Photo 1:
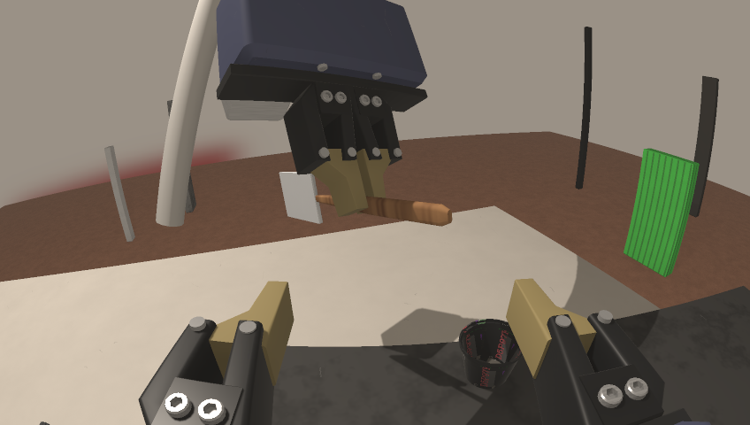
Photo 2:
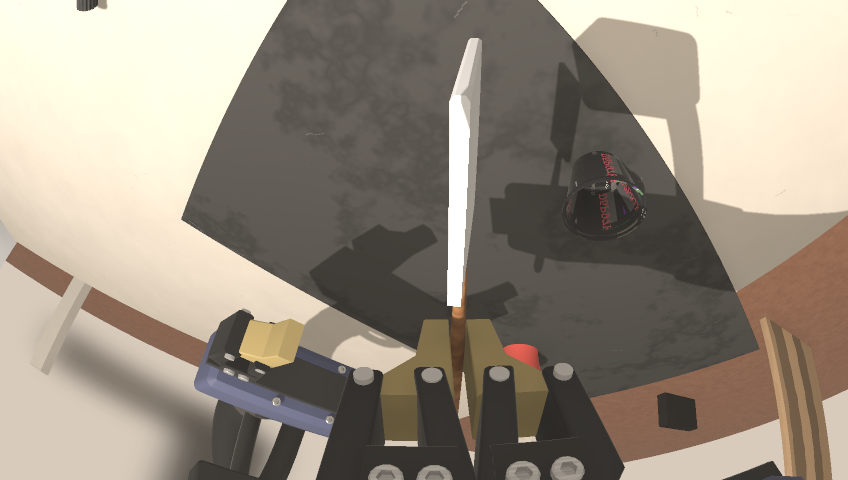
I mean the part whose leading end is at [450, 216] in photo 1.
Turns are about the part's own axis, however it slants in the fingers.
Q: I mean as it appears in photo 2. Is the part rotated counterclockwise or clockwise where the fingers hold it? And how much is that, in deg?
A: Clockwise, 9.9°
